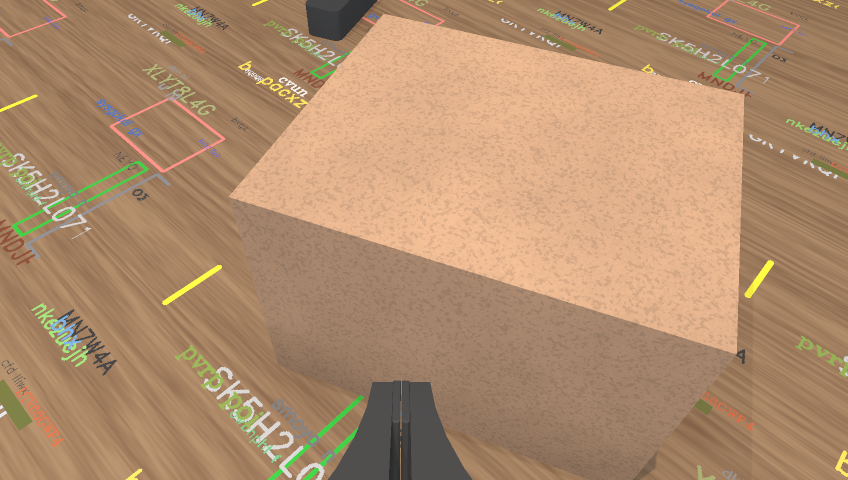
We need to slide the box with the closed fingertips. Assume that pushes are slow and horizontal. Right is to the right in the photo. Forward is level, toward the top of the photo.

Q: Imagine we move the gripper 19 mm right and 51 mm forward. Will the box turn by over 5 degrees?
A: No.

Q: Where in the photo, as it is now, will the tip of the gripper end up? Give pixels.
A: [474, 235]

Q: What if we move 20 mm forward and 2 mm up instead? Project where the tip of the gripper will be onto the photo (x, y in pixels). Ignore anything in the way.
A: [403, 326]

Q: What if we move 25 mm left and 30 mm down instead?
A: [302, 461]

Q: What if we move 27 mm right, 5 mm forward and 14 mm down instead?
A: [511, 417]

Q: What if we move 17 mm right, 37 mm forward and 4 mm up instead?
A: [471, 265]

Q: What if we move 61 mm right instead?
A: [676, 413]

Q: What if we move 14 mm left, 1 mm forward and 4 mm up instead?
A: [334, 396]
